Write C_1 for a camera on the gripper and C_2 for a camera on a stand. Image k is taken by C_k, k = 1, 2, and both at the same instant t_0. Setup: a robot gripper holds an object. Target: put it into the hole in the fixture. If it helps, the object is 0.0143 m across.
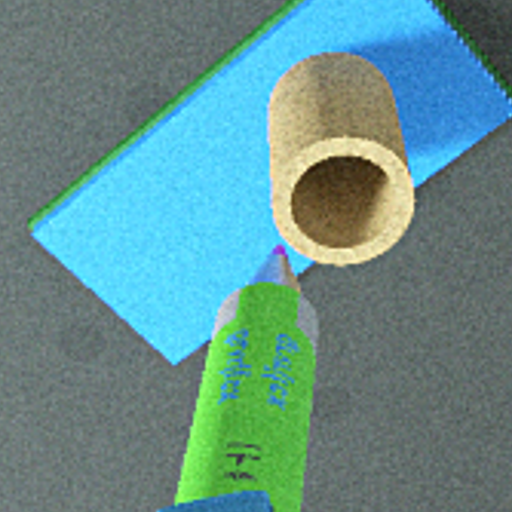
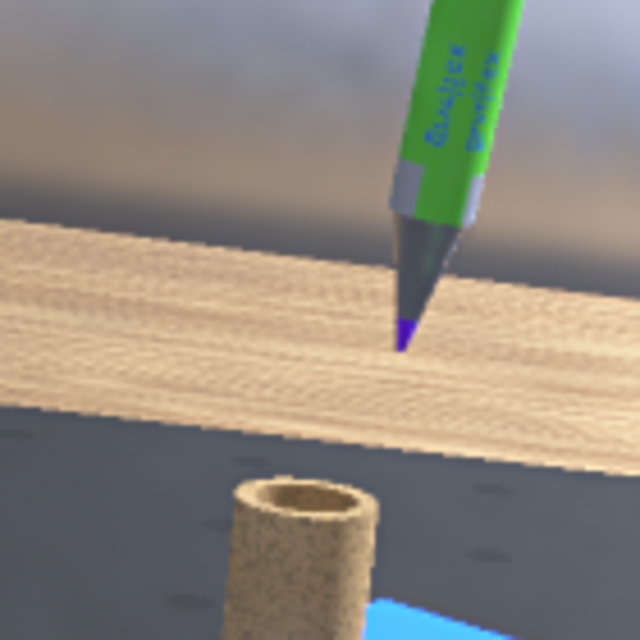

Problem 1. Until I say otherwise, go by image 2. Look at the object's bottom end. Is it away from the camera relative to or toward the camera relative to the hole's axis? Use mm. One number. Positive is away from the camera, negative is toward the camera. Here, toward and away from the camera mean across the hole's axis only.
-4.0
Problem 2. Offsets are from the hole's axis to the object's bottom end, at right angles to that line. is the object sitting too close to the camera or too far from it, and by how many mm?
too close to the camera, 4.0 mm
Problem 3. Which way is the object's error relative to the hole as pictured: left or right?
Right
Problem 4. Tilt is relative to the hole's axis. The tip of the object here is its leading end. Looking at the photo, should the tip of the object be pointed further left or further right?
It should be pointed further right.
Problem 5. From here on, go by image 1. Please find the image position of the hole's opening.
[343, 202]
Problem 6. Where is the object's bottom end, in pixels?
[280, 248]
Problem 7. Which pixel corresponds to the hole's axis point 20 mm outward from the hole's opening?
[350, 262]
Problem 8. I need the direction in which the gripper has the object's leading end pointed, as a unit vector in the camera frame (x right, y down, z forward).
[0.10, -0.57, 0.81]
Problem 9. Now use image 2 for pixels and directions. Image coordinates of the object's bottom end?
[400, 351]
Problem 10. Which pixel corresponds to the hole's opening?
[306, 498]
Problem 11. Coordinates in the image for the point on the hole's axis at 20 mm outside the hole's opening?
[318, 384]
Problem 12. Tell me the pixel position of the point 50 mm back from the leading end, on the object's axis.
[466, 53]
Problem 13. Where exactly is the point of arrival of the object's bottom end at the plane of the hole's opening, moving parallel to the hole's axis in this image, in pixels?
[382, 512]
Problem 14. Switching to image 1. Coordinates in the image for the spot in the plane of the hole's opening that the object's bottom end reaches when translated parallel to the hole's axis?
[275, 165]
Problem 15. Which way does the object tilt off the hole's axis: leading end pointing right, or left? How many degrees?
Right, 6°
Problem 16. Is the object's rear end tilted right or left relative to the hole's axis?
Left
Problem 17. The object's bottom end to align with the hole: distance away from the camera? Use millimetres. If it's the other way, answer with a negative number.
+8.4
